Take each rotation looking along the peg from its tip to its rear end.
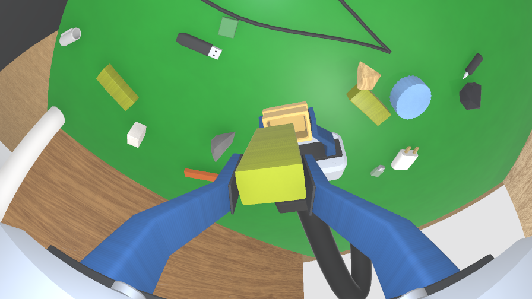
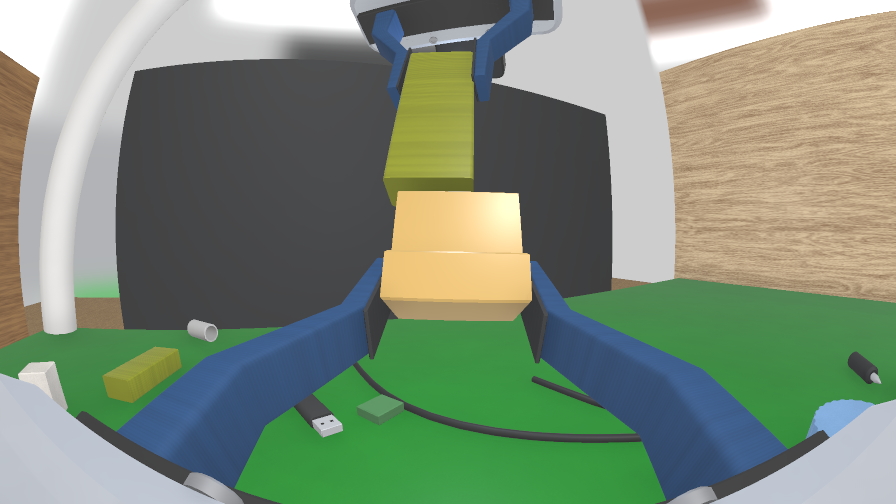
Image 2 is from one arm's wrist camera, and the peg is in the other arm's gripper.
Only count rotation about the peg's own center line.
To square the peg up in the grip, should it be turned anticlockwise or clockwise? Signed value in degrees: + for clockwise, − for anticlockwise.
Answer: -10
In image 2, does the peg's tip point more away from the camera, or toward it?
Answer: toward
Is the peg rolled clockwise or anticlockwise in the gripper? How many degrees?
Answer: clockwise, 10°
